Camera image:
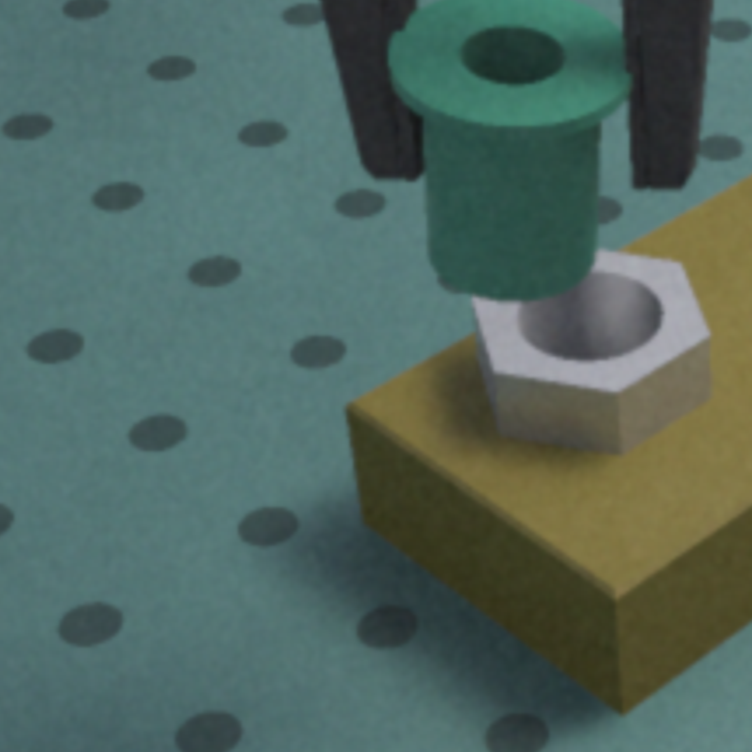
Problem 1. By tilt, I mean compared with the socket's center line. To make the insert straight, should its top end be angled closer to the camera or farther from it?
It should be angled farther from the camera.
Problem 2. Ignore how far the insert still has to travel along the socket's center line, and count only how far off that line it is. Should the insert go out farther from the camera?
Yes
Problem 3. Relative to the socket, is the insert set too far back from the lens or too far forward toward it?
Too far forward toward the lens, 30.5 mm.
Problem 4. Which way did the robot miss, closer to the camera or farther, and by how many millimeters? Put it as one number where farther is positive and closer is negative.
-30.5 mm
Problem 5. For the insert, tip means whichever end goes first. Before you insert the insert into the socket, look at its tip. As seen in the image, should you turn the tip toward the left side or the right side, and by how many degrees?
The right side, 4 degrees
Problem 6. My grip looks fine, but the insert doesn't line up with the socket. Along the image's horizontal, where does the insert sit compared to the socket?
To the left of it.
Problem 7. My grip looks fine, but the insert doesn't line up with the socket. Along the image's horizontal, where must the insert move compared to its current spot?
To the right of it.
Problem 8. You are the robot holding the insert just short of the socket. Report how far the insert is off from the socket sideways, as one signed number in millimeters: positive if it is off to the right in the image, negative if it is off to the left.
-9.3 mm
